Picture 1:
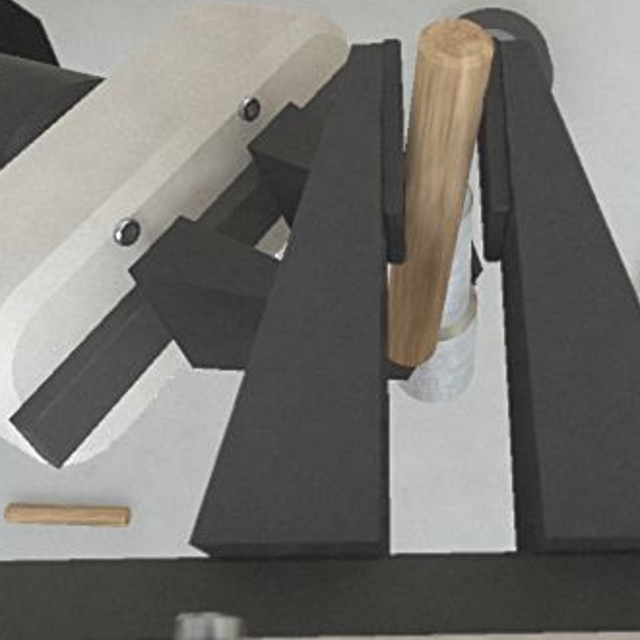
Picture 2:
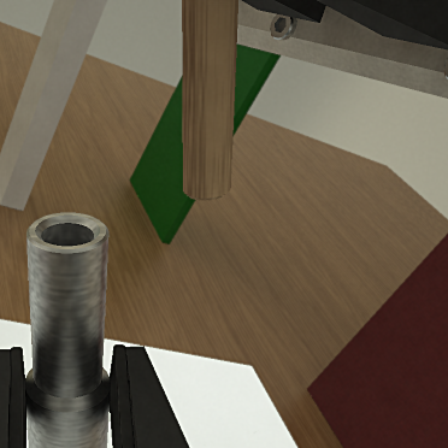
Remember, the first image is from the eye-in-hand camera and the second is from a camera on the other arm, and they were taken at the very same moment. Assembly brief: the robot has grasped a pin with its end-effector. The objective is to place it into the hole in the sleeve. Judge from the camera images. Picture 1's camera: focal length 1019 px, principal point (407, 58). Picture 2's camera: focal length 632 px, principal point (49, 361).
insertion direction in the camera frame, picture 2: [0.02, 0.77, 0.64]
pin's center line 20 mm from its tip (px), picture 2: (209, 52)
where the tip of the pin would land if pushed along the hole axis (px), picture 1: (408, 346)
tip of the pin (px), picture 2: (206, 193)
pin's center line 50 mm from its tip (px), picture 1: (454, 57)
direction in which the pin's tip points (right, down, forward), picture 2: [0.13, 0.80, 0.59]
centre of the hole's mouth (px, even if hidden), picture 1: (432, 196)

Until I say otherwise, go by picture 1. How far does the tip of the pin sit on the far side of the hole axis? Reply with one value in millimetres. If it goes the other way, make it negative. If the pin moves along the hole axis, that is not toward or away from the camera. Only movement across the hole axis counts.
-24

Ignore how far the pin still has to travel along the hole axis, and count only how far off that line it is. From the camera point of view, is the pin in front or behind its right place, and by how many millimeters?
In front, 24 mm

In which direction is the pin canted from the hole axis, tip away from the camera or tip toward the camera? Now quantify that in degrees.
toward, 4°

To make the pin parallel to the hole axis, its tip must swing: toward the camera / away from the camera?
away
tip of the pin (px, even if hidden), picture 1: (408, 344)

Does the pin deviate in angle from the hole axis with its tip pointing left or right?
left
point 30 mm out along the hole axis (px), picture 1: (432, 52)
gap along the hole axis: 0 mm
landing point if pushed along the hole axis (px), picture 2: (206, 196)
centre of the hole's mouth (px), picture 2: (67, 230)

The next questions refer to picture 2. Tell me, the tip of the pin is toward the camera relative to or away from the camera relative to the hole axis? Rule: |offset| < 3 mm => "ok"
away

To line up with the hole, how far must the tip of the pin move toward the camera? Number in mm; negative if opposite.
+13
